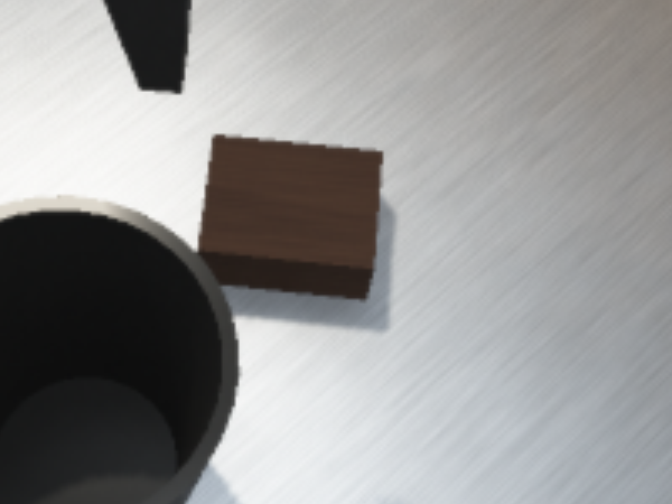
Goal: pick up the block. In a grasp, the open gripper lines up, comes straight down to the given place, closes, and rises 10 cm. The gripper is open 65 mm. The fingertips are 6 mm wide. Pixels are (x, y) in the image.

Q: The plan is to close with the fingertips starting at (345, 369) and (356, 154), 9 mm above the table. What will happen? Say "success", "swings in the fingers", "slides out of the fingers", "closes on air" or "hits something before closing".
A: success
